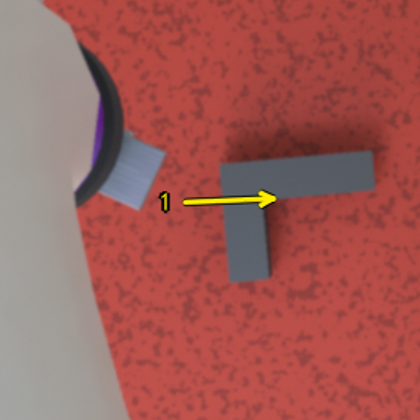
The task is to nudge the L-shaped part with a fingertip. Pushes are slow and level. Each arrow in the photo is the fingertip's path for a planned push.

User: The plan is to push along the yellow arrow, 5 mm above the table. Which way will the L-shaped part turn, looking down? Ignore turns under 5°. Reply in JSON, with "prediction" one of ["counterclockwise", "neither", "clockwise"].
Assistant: {"prediction": "neither"}
